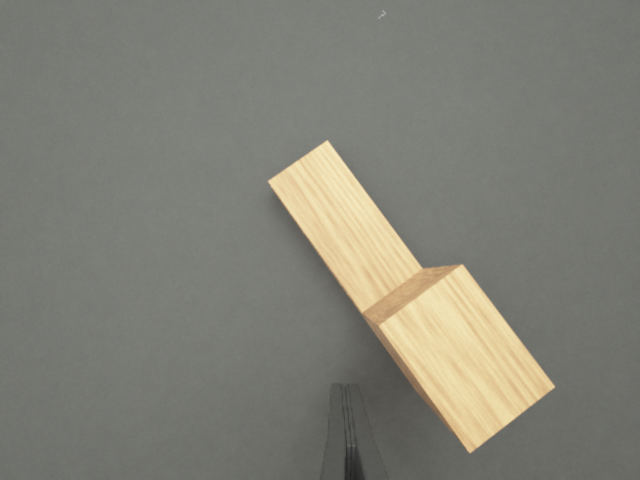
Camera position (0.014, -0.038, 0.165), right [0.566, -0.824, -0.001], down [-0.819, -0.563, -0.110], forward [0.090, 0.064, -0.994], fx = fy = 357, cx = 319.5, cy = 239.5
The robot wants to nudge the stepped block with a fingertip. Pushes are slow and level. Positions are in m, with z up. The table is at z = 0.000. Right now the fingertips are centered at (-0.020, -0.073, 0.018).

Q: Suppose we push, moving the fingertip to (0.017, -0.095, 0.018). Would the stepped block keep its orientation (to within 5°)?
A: No.
